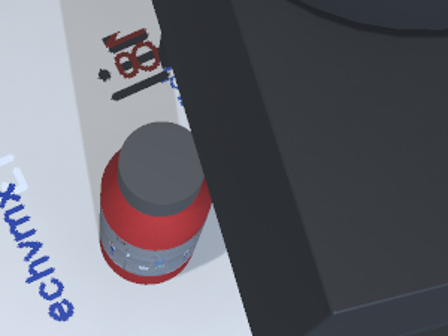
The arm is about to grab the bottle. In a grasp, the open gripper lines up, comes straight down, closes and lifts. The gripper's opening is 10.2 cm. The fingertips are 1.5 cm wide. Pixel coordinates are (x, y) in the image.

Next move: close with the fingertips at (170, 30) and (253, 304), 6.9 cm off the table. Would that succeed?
No
